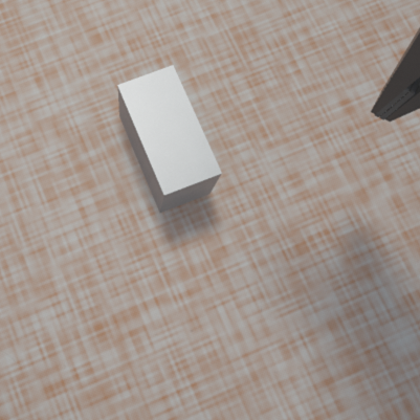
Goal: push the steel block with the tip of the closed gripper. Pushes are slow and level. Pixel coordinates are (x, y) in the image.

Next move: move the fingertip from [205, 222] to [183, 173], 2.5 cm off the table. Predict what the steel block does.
It slides along with almost no turn.
